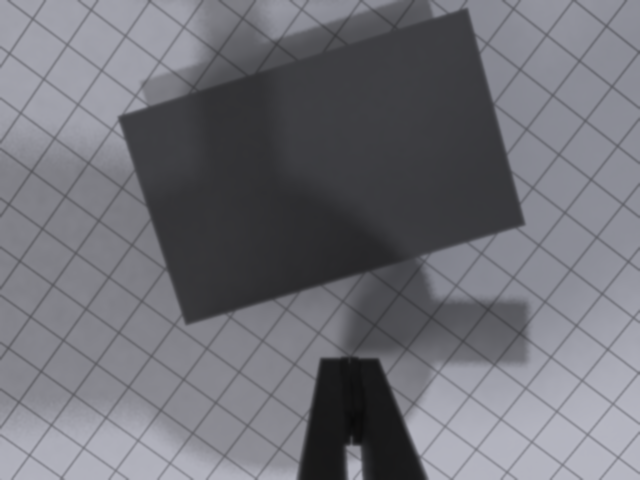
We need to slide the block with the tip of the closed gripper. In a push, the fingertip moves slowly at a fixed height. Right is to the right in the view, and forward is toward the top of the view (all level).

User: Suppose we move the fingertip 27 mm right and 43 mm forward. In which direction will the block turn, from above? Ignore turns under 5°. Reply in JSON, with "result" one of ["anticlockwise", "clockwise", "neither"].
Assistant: {"result": "anticlockwise"}

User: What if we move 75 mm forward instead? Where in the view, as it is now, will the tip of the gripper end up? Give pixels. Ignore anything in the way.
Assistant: [350, 60]

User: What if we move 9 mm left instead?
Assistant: [312, 373]
